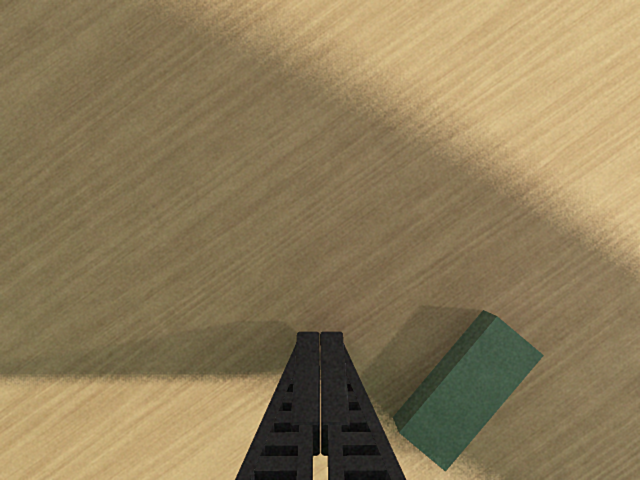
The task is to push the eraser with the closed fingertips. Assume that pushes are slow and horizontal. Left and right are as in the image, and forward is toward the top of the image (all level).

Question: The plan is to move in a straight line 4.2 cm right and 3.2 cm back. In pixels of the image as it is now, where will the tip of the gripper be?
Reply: [440, 440]

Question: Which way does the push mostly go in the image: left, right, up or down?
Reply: right

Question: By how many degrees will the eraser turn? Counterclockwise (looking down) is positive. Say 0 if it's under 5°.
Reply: 44

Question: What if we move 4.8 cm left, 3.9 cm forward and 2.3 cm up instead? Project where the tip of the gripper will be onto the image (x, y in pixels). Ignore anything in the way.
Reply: [152, 233]

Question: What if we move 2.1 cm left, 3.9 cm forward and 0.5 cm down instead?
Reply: [260, 233]

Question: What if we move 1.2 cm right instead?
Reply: [355, 346]
